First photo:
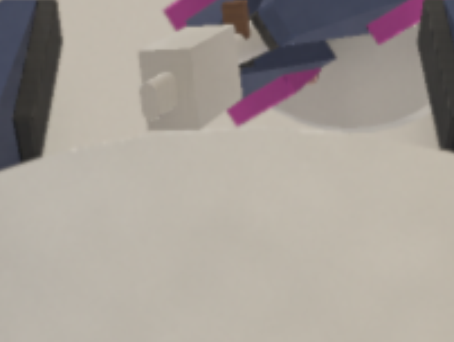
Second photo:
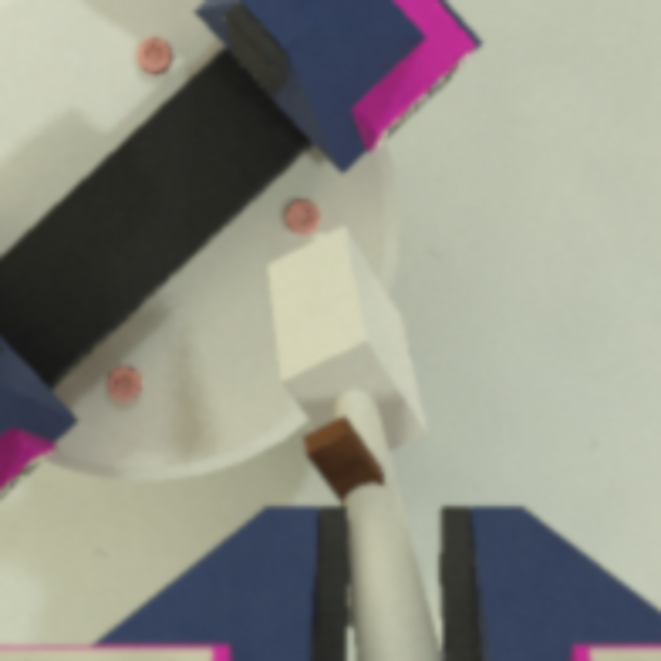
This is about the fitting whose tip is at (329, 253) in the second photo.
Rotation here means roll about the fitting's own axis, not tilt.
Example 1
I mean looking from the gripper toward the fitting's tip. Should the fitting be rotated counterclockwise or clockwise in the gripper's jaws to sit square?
clockwise
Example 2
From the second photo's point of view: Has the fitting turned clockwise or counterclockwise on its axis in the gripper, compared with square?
counterclockwise
